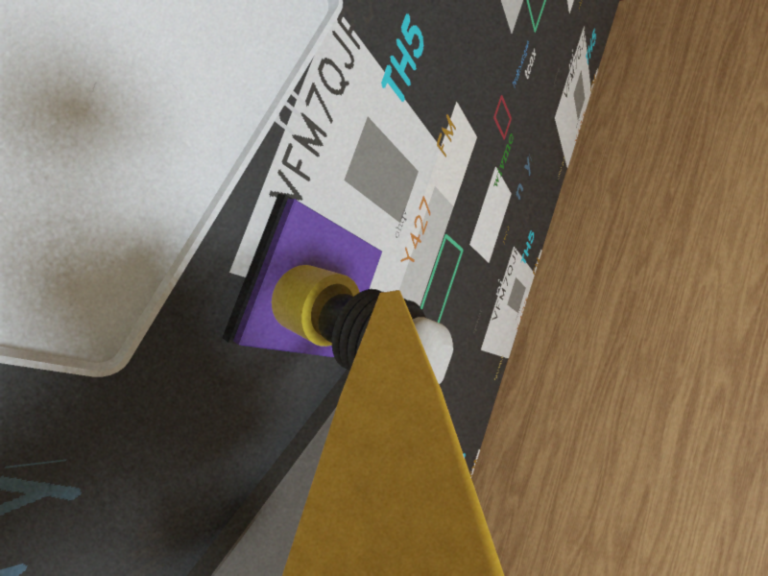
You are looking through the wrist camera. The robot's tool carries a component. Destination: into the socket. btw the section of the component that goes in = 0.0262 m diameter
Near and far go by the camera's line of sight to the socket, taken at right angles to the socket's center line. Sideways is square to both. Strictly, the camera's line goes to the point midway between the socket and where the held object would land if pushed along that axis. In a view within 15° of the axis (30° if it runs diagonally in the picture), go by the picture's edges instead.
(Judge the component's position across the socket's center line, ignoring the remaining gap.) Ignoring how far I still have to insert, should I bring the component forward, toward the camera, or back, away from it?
I should bring it back.
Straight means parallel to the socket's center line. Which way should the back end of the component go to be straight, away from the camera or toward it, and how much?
Toward the camera, 2 degrees.
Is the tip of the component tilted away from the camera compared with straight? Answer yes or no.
no
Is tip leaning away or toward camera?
toward
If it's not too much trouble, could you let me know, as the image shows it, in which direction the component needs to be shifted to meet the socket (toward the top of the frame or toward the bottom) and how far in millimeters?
Toward the top of the frame, 2.4 mm
